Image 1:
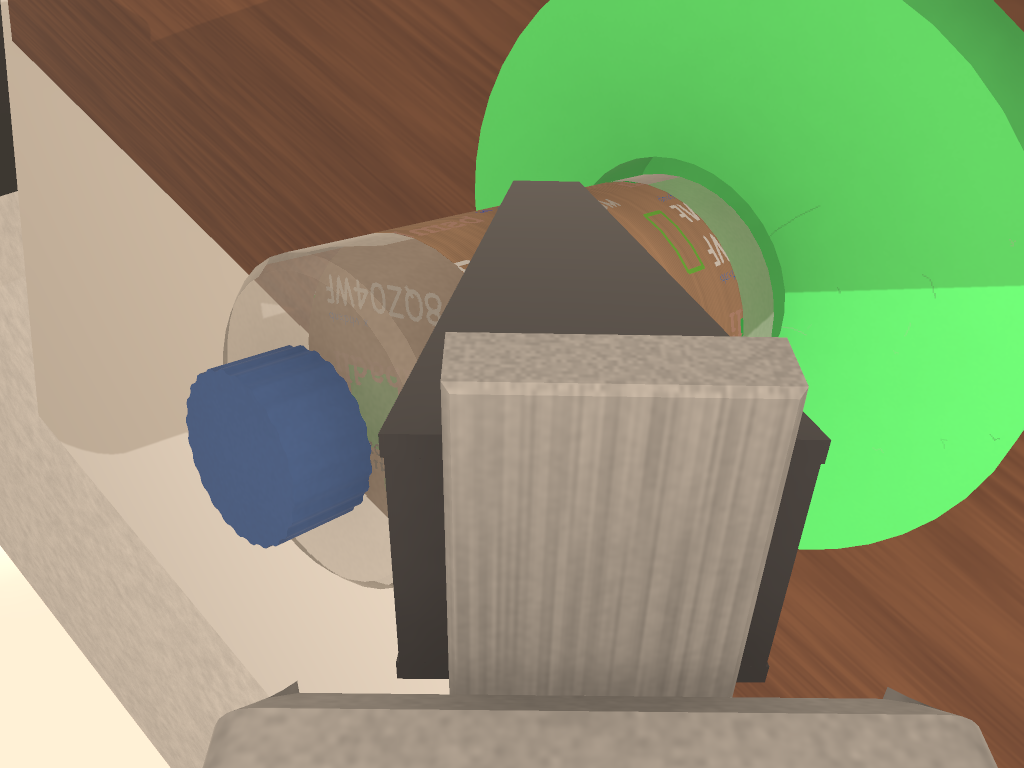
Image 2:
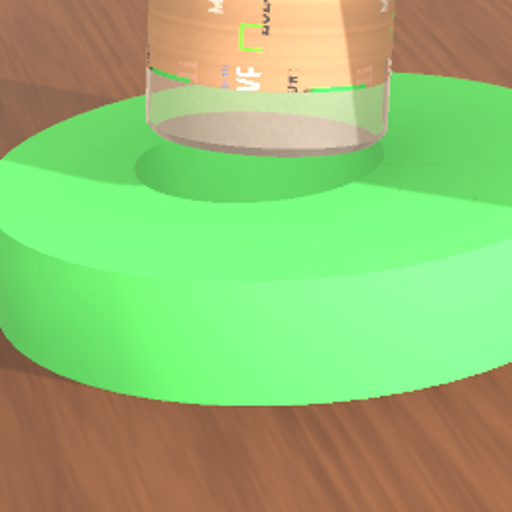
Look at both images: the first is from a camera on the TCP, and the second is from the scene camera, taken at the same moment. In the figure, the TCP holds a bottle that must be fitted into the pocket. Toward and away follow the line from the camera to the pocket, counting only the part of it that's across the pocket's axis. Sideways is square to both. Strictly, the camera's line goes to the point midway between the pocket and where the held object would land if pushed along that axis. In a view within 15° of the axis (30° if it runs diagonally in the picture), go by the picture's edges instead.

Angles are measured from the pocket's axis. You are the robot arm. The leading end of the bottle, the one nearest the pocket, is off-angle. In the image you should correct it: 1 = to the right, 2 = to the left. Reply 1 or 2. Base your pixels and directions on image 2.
1
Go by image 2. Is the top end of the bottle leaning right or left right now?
Right
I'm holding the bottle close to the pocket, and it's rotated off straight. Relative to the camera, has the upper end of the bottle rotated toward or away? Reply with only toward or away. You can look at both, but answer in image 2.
away
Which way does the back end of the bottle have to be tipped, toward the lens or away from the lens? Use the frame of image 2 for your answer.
Toward the lens
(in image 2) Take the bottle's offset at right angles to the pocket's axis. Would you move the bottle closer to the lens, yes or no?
No
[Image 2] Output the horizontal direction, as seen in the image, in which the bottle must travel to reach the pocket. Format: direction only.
left
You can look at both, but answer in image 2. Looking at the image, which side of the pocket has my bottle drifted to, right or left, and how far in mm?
Right, 2 mm
